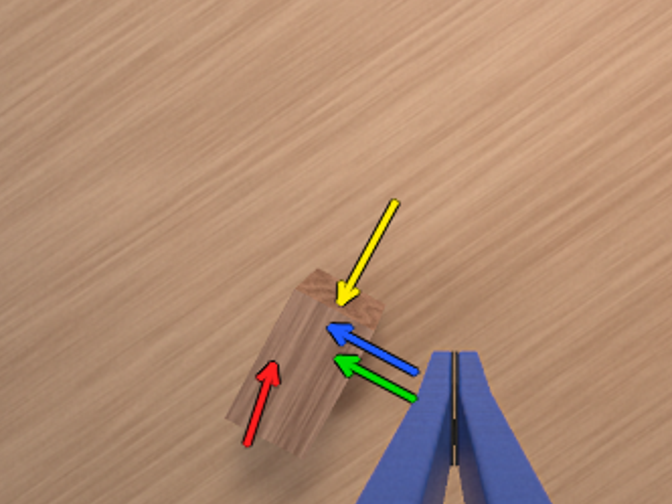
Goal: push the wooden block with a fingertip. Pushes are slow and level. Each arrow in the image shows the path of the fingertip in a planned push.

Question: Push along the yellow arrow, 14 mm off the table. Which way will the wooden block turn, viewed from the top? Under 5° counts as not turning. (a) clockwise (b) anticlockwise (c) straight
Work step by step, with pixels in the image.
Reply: The push goes from [395, 202] to [341, 301].
In the image, it goes mostly down.
The center of mass is at [311, 357]. Projected to the push's height, it's at [313, 353].
The push's line passes through the center of mass.
Pushing down, through the center of mass, slides it with almost no turn.
Answer: c
